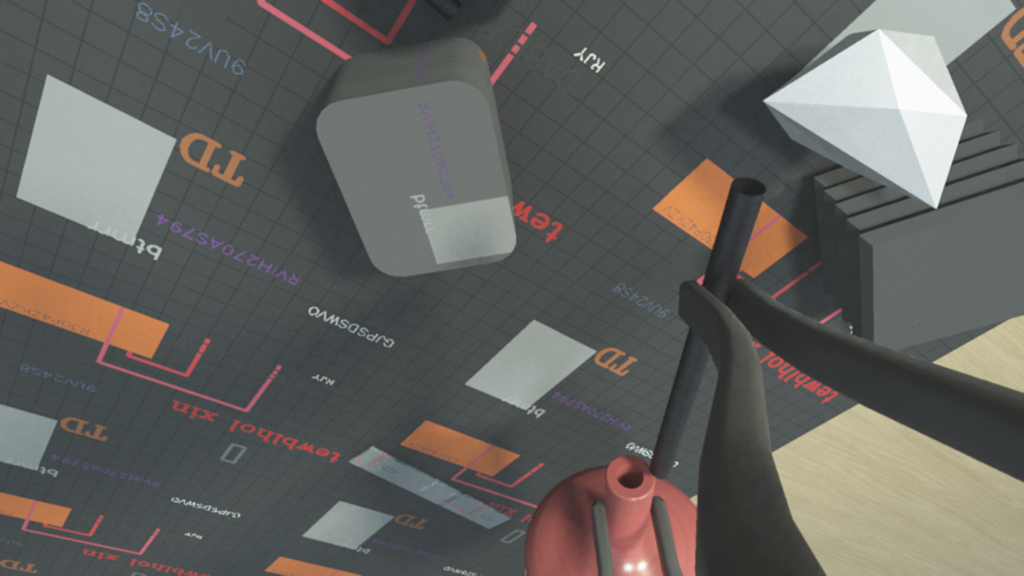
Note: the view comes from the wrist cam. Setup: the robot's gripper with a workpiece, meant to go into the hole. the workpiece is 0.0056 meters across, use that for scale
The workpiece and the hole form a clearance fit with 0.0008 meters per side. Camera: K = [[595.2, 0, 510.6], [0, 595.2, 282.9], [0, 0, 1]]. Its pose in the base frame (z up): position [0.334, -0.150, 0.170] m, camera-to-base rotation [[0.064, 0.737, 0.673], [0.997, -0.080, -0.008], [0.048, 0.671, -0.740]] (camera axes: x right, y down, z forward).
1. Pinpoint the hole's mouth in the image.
[630, 476]
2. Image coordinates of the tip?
[659, 469]
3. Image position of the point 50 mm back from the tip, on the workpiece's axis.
[700, 340]
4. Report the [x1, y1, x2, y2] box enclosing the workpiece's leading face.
[649, 460, 670, 479]
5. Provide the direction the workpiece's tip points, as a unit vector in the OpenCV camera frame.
[0.00, 0.74, 0.67]
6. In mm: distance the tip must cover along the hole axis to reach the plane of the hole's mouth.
3 mm
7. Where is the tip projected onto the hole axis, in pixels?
[630, 471]
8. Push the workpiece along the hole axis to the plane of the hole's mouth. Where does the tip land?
[658, 474]
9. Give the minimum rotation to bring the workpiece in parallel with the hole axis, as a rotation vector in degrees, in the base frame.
[0, 0, 4]
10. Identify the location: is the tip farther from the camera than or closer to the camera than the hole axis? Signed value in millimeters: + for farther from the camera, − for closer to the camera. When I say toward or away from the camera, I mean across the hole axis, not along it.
2
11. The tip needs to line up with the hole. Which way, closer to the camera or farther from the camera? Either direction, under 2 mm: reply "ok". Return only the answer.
closer
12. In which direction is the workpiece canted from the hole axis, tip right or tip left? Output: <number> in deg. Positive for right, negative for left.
-4
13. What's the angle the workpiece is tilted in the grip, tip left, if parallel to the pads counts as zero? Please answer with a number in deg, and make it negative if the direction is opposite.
1
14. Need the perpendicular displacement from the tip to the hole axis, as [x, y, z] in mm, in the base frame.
[0.0, -7.6, -0.1]
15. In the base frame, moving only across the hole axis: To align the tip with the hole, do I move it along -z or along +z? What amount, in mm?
0 mm
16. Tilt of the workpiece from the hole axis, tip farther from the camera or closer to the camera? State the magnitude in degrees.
closer, 1°
